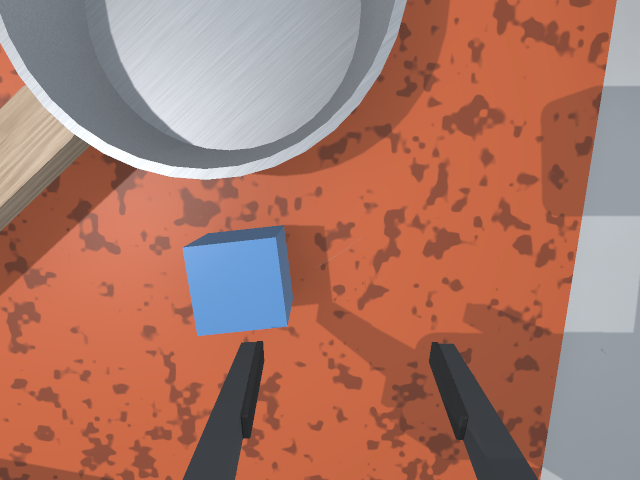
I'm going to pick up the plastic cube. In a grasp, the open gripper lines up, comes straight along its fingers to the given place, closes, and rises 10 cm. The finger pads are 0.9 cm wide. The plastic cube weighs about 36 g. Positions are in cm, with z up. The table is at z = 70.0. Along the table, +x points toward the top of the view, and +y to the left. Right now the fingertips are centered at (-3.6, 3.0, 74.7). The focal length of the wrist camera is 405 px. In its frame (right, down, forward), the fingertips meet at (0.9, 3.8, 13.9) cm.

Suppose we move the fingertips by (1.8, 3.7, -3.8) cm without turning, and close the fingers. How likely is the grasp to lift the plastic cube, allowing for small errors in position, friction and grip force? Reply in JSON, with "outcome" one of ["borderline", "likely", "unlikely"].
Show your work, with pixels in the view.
Open fingertips: (187, 271) and (320, 272)
Their height above the table: 1.0 cm
Way in: clear.
The fingers overlap it by 2.7 cm from their tips.
Width at the pads: 3.5 cm
Once gripped, the pads press on it about 5° from head-on.
Weight: about 36 g
Center of mass: (244, 275)
The pads can hold that.
Answer: {"outcome": "likely"}

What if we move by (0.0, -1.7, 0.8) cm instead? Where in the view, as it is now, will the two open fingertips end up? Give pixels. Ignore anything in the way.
(313, 360) and (488, 361)

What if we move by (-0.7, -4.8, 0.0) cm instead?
(401, 369) and (565, 370)

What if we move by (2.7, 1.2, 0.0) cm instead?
(224, 274) and (396, 276)

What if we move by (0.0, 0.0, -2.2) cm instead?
(271, 326) and (414, 327)
